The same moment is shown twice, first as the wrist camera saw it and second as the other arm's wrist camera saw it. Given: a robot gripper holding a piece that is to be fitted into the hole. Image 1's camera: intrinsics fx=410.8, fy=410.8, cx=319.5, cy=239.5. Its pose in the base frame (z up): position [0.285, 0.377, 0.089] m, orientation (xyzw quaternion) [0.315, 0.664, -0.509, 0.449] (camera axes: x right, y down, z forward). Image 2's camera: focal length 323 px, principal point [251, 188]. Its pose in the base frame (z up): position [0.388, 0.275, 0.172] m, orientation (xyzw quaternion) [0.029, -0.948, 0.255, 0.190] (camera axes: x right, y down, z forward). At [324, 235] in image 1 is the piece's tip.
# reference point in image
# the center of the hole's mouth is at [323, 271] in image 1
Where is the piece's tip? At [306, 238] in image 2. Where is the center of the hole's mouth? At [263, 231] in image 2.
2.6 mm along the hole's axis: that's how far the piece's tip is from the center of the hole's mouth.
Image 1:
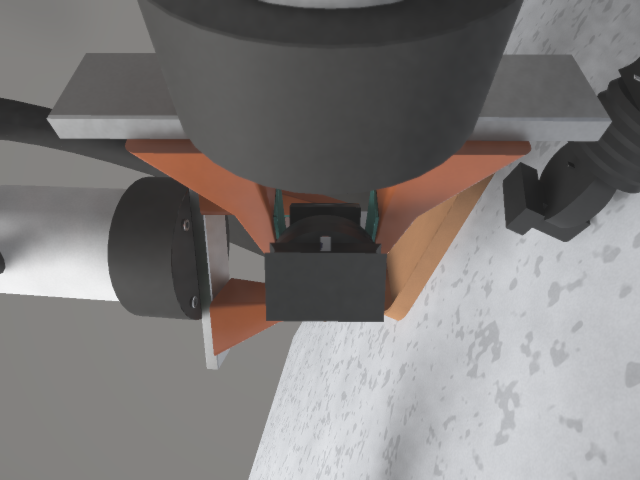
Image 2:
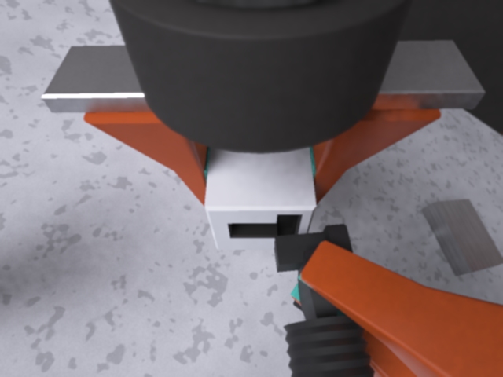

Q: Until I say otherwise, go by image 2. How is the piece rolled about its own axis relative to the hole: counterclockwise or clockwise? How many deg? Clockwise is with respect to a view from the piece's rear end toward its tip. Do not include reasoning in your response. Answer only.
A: 0.2° counterclockwise

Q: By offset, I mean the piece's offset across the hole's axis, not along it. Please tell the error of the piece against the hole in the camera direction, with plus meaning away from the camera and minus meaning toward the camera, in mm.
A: +1.8 mm

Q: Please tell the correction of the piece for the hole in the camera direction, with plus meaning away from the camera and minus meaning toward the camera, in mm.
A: -1.8 mm

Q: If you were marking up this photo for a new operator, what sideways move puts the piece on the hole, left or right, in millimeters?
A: Left, 15.7 mm

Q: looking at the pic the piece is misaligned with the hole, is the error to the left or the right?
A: to the right

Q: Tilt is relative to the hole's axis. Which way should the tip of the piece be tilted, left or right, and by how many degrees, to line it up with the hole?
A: Right, 5.2 degrees

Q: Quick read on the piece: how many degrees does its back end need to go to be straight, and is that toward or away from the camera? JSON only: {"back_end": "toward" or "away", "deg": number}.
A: {"back_end": "toward", "deg": 5.5}
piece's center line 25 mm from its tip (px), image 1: [324, 253]
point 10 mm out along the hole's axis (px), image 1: [321, 282]
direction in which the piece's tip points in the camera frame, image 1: [0.01, -0.24, 0.97]
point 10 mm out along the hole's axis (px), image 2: [264, 256]
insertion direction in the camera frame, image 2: [0.01, -0.84, 0.54]
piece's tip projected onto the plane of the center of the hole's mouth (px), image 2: [305, 231]
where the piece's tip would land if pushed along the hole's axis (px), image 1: [325, 232]
